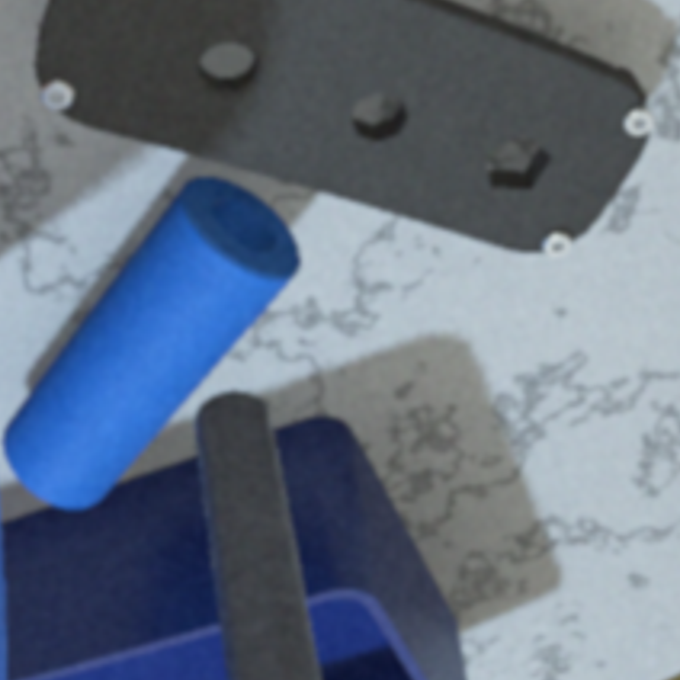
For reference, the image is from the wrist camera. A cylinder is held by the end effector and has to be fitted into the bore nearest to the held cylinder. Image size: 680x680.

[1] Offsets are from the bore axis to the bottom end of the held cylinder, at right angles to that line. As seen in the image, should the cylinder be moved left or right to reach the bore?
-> Right

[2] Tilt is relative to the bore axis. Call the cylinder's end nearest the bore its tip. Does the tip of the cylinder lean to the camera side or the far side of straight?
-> It leans to the far side, by 5°.

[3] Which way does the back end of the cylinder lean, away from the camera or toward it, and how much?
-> Toward the camera, 5 degrees.

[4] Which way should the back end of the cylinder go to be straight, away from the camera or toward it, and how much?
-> Away from the camera, 5 degrees.

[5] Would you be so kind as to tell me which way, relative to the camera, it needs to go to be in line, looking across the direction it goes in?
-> Toward the camera

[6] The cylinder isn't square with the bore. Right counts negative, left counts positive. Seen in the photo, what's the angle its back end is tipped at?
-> -4°

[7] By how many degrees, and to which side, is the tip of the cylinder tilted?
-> 4° to the left

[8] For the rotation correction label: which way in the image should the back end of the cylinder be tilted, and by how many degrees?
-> Left, 4°
